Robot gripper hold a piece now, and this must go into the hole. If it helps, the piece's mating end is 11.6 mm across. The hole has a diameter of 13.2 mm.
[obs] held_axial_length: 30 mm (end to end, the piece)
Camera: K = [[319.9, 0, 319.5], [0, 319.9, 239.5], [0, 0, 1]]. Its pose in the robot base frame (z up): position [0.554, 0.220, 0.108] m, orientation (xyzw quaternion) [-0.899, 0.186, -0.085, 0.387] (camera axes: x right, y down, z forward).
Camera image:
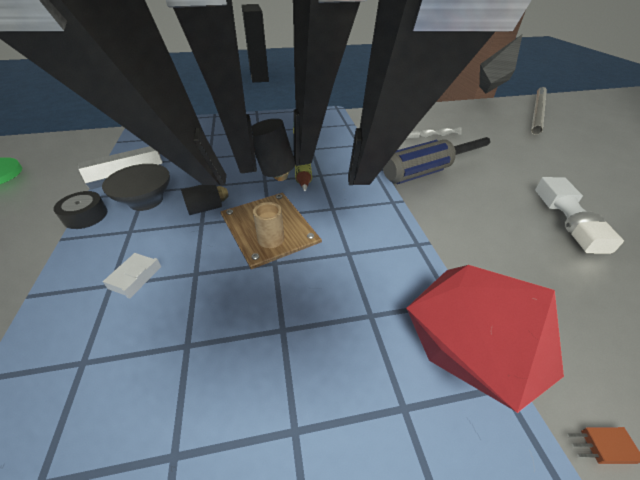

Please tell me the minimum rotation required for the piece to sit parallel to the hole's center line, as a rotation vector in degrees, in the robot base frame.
[6, 11, 0]
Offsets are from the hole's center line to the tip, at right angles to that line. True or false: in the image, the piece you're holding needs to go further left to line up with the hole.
True
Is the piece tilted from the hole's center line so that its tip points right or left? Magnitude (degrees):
right, 12 degrees
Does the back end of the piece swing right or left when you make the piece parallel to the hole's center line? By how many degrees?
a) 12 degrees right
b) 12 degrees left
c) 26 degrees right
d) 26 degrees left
a
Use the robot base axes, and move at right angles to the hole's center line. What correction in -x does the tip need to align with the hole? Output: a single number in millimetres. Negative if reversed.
10.5
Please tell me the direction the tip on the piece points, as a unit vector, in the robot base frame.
[0.20, -0.11, -0.97]
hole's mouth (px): (267,210)
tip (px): (282,177)
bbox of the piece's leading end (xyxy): [277, 174, 287, 181]
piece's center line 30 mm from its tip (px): (265,127)
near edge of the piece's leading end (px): (282,180)
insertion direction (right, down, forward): [-0.01, 0.73, 0.69]
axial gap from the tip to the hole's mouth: 21.1 mm
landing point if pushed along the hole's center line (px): (284,207)
